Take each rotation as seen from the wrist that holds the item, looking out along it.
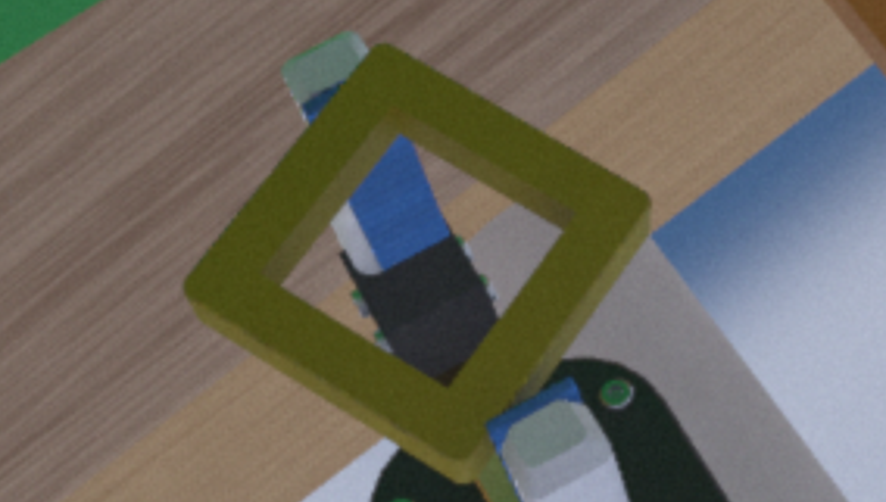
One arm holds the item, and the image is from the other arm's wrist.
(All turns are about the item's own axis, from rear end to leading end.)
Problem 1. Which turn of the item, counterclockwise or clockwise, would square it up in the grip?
Counterclockwise
